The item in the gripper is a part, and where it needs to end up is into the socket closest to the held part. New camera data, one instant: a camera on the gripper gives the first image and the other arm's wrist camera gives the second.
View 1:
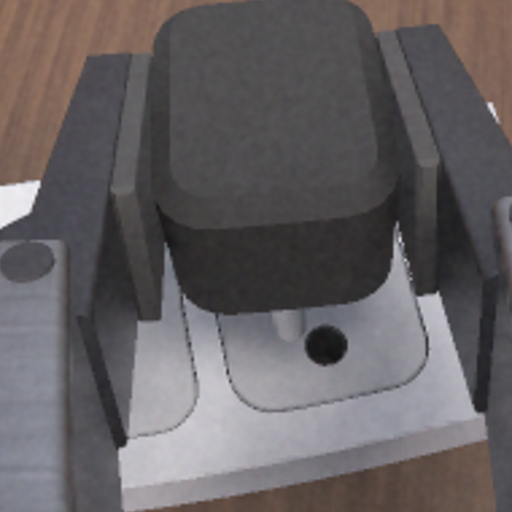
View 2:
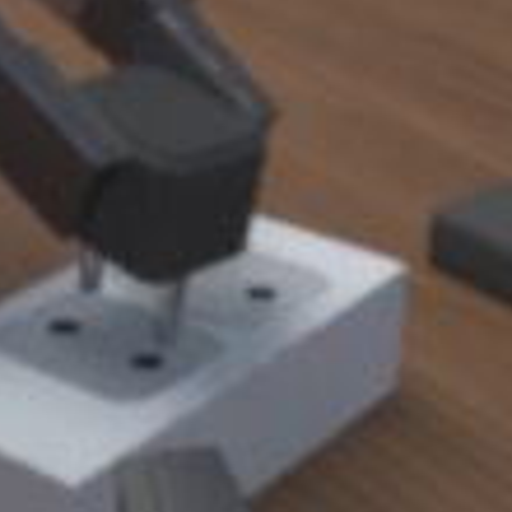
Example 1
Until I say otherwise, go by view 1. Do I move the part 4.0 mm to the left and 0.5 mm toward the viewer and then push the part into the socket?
No. That move goes the wrong way. Swing the part's tail end 4° to the right and 9° toward the viewer, pivoting on its bottom. Roll it 7° anticlockwise, as seen from its tail end. Shift the part 4.0 mm to the right and 0.5 mm toward the viewer. Then push it straight in.
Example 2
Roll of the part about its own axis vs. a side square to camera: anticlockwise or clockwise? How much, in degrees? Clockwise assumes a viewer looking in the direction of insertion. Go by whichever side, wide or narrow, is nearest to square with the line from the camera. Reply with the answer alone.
0°
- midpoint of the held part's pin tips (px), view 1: (284, 268)
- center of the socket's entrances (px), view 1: (311, 284)
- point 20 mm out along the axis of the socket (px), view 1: (316, 232)
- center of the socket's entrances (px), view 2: (105, 344)
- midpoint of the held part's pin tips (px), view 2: (125, 314)
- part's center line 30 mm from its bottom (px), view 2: (151, 160)
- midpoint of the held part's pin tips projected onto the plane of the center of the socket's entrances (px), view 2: (125, 339)
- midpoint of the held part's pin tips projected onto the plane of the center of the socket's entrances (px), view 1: (284, 279)
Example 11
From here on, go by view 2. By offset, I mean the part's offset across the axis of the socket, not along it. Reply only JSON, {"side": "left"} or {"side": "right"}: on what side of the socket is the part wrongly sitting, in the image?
{"side": "right"}
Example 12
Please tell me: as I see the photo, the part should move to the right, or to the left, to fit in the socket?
To the left
